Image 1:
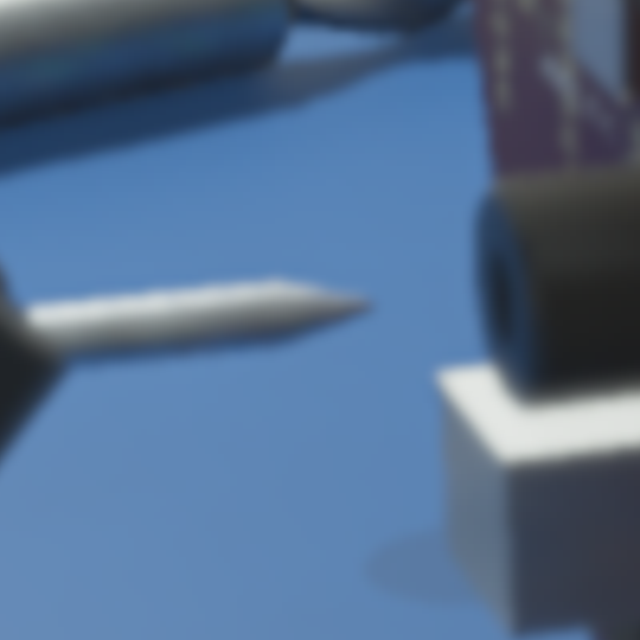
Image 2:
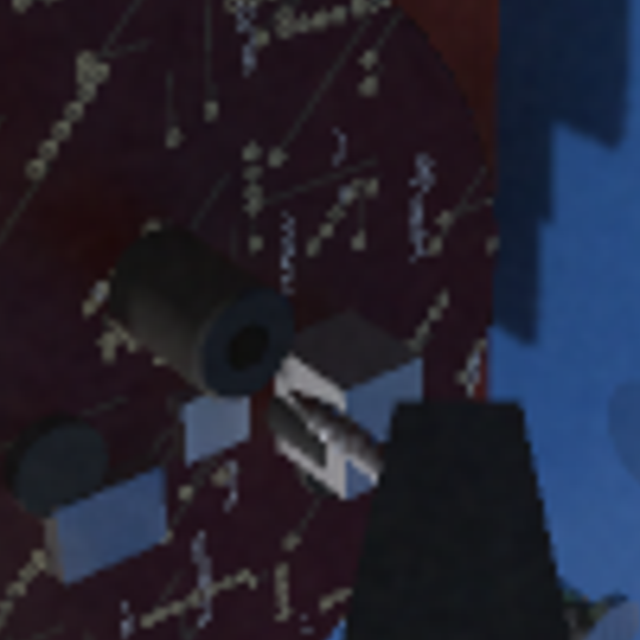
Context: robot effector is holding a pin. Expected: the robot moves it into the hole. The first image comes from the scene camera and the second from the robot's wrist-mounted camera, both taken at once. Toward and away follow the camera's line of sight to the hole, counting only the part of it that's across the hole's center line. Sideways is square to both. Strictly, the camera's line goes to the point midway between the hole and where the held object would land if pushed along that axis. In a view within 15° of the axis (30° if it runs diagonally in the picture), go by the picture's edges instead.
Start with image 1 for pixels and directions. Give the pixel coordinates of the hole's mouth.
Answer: [500, 298]
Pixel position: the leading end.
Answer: [372, 305]
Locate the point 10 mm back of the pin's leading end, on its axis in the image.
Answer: [99, 335]
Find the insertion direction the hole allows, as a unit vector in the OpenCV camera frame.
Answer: [0.98, -0.13, 0.12]
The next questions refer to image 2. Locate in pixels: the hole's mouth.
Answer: [247, 347]
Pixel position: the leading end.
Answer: [289, 390]
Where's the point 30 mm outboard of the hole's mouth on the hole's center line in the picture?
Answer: [563, 569]
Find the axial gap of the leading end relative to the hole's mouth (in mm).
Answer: 4.5 mm
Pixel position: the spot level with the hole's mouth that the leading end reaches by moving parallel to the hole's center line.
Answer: [249, 360]
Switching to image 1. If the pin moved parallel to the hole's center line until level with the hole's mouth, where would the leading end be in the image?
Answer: [492, 290]
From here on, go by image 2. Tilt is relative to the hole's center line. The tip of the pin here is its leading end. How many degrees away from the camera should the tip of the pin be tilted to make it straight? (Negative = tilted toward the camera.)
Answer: 2.9°
